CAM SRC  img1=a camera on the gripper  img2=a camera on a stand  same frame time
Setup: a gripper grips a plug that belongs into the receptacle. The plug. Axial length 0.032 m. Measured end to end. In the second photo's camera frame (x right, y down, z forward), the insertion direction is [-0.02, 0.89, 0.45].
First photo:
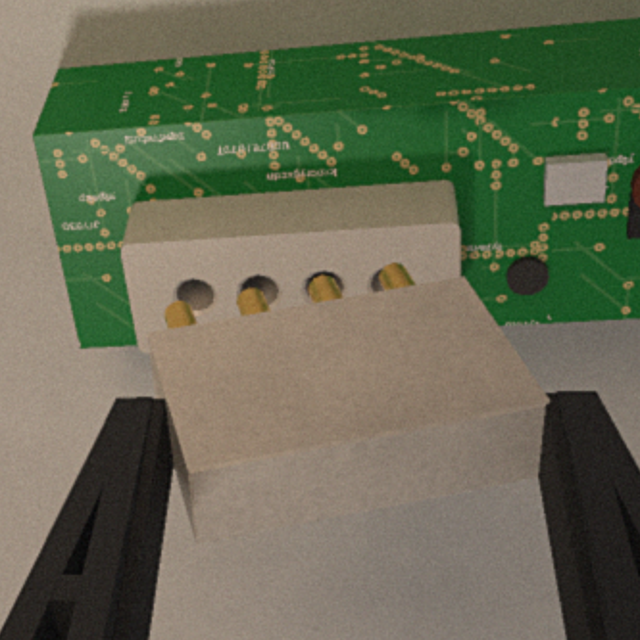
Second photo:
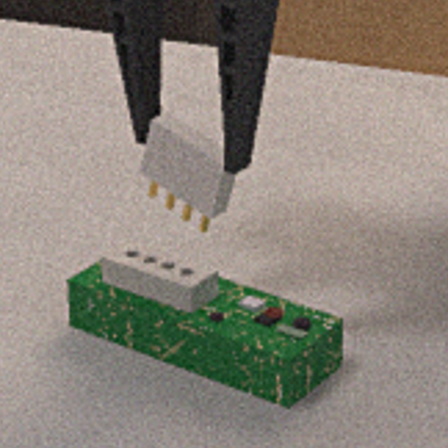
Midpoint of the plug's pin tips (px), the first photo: (286, 294)
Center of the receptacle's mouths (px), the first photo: (291, 291)
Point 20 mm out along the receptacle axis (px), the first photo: (286, 392)
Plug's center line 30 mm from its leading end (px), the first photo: (366, 463)
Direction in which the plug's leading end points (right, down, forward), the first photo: [-0.18, -0.59, 0.79]
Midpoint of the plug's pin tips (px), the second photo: (177, 212)
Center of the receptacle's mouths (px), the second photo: (159, 262)
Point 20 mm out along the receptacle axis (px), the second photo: (157, 211)
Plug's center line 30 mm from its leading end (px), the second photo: (195, 142)
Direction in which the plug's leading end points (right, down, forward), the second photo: [-0.26, 0.79, 0.55]
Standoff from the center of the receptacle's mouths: 15.6 mm
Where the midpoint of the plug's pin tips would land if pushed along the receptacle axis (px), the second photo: (178, 252)
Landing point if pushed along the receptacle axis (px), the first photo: (290, 219)
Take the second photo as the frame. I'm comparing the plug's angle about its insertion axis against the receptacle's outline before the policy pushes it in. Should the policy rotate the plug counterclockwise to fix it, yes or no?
Yes.
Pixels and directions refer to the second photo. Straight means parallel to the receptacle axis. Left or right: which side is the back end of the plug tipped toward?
Right
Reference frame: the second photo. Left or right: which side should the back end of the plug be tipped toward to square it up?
Left
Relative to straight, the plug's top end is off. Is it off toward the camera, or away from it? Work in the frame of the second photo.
toward
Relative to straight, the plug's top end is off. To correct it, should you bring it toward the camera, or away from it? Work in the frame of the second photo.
away
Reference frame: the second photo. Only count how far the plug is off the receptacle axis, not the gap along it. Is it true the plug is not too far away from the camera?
No
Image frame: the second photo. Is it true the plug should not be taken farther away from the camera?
Yes
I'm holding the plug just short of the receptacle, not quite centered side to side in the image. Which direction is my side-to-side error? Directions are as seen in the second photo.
Rightward.
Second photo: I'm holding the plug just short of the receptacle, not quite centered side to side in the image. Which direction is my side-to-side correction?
Leftward.
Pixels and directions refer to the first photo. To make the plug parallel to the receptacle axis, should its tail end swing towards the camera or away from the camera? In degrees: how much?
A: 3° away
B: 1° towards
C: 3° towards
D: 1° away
A
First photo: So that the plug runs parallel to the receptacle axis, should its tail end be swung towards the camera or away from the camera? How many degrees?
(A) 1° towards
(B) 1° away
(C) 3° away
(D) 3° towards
C
